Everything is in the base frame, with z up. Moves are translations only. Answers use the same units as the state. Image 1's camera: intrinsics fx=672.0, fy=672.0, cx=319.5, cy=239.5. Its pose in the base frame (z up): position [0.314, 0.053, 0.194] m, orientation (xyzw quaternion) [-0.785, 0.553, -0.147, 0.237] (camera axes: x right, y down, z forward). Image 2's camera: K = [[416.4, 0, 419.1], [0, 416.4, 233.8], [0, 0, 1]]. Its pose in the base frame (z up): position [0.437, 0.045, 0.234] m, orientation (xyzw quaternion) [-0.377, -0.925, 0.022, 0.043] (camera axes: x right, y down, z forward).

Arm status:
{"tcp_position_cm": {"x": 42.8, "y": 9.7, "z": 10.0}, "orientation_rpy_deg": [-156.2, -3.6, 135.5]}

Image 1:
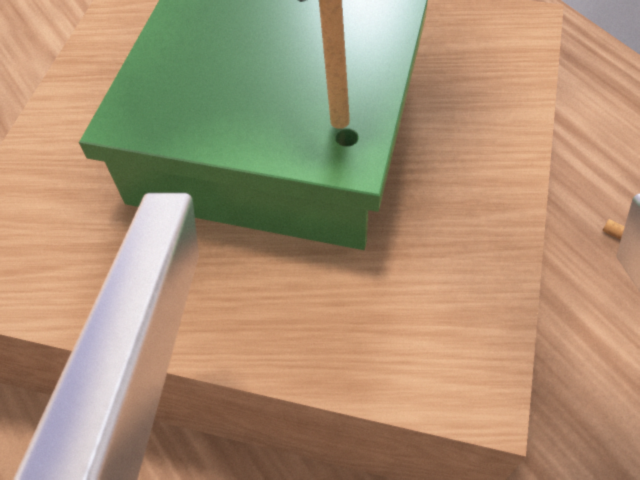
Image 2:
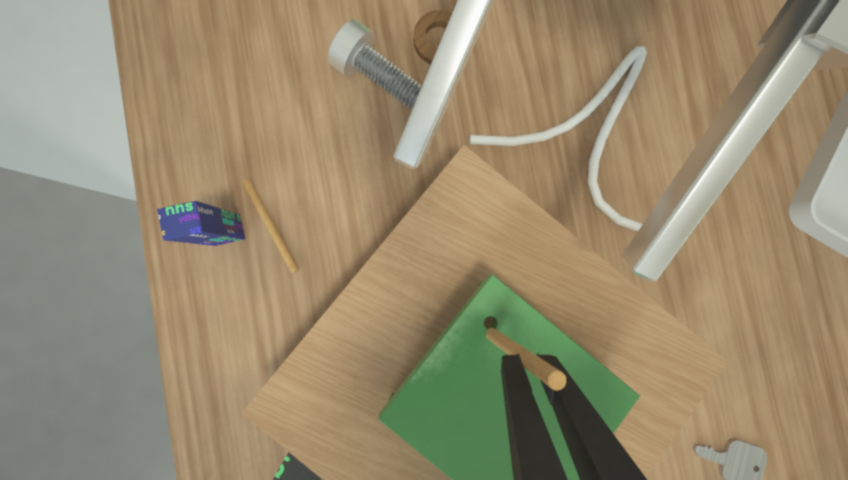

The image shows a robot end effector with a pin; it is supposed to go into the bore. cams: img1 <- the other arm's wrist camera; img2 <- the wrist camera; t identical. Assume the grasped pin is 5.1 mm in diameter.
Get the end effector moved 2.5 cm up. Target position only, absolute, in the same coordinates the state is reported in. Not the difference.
{"x": 42.8, "y": 9.7, "z": 12.5}
